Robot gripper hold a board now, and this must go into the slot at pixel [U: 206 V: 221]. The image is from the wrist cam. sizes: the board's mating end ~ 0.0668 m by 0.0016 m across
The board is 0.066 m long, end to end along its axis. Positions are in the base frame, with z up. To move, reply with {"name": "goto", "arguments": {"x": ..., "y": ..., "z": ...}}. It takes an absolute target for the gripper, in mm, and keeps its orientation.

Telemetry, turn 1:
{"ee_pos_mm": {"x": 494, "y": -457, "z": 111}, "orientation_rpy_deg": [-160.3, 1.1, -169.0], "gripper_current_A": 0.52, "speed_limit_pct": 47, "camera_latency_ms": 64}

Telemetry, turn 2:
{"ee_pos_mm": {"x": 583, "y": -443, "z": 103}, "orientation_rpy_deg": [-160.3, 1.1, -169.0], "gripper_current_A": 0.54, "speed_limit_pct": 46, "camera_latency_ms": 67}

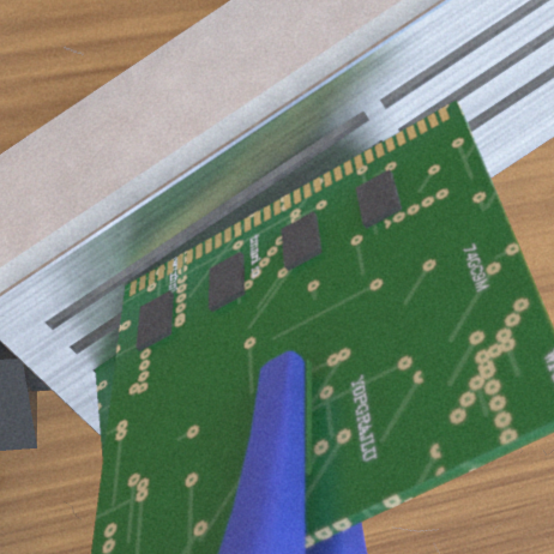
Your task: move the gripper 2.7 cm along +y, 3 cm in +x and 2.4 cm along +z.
{"name": "goto", "arguments": {"x": 613, "y": -416, "z": 127}}
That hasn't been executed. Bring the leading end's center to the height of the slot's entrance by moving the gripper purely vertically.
{"name": "goto", "arguments": {"x": 583, "y": -443, "z": 96}}
